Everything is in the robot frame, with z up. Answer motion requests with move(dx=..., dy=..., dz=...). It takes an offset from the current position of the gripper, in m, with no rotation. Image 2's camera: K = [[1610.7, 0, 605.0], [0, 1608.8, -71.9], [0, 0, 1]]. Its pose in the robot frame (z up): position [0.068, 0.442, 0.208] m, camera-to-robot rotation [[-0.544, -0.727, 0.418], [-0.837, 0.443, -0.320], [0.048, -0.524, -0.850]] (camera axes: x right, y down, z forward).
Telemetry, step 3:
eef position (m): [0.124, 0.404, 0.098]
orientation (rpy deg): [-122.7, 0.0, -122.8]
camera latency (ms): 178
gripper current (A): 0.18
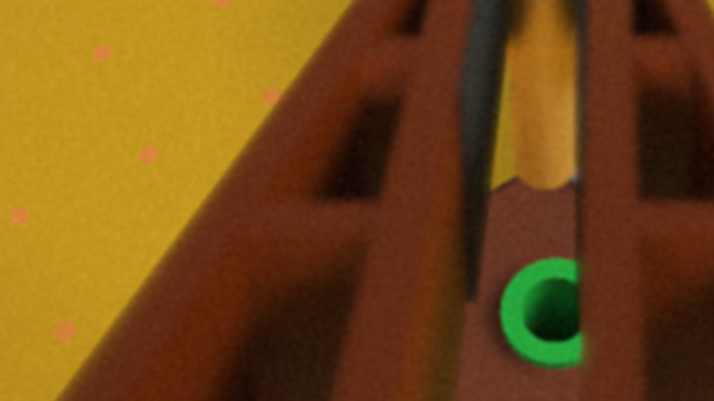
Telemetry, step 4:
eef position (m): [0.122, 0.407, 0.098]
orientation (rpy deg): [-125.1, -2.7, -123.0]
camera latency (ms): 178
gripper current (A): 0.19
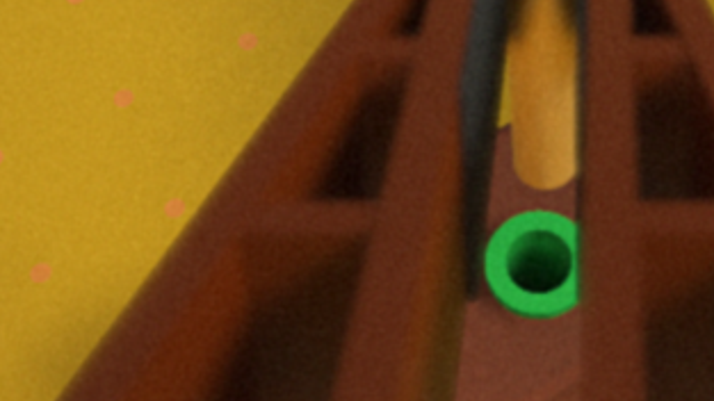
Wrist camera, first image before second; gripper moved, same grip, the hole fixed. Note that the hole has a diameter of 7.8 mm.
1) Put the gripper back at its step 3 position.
move(dx=0.002, dy=-0.003, dz=0.000)
